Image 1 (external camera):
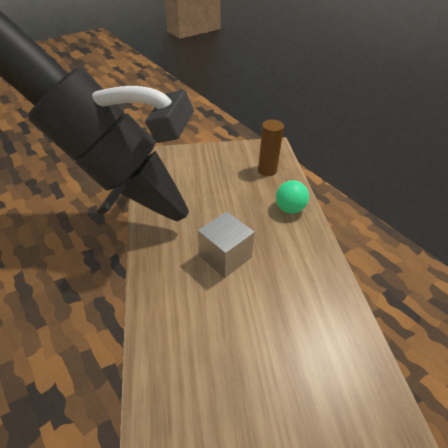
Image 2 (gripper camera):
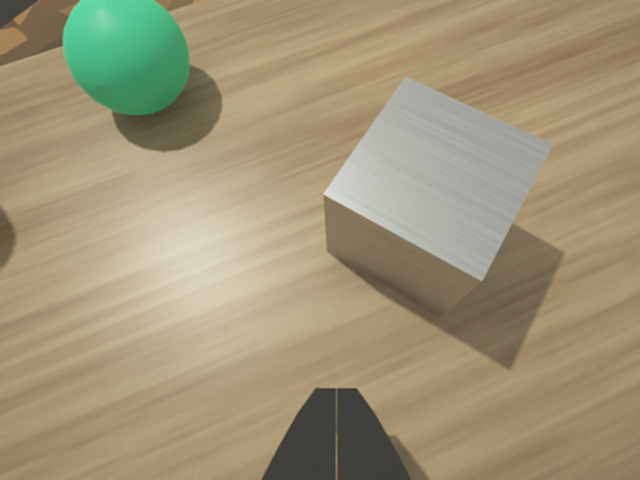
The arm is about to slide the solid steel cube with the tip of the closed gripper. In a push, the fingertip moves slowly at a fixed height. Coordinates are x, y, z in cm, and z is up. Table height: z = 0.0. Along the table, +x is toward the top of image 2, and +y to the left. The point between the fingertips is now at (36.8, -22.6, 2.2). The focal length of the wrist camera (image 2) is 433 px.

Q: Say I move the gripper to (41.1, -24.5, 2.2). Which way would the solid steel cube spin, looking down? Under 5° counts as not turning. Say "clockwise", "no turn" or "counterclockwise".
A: no turn

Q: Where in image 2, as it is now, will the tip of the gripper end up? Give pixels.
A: (403, 245)

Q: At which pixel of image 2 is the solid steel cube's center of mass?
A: (423, 205)

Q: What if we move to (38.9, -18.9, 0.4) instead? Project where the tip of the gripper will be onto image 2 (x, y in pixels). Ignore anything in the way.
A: (212, 337)

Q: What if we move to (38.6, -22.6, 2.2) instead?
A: (336, 335)

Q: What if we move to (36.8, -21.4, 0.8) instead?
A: (292, 410)

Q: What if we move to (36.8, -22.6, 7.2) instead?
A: (336, 419)
